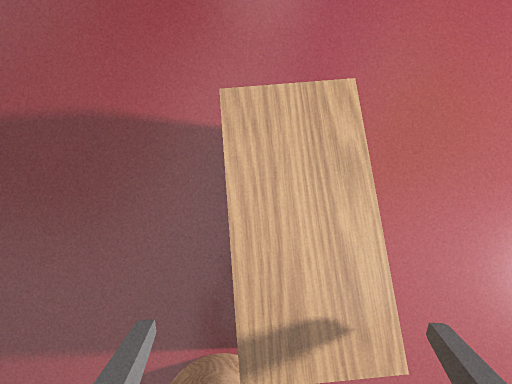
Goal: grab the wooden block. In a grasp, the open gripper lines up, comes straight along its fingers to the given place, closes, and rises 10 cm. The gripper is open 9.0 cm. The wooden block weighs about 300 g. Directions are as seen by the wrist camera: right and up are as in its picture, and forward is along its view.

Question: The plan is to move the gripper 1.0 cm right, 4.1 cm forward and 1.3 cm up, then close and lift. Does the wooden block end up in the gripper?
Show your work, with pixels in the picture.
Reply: Open fingertips: [205, 261] and [403, 263]
Their height above the table: 4.6 cm
Way in: clear.
The fingers overlap it by 3.1 cm from their tips.
Width at the pads: 6.2 cm
Once gripped, the pads press on it about 5° from head-on.
Weight: about 300 g
Center of mass: [294, 228]
The pads can hold that.
Answer: Yes.

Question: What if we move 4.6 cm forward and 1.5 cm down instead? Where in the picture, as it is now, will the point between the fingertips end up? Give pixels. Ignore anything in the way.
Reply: [280, 319]

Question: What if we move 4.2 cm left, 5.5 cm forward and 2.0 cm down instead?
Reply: [195, 321]
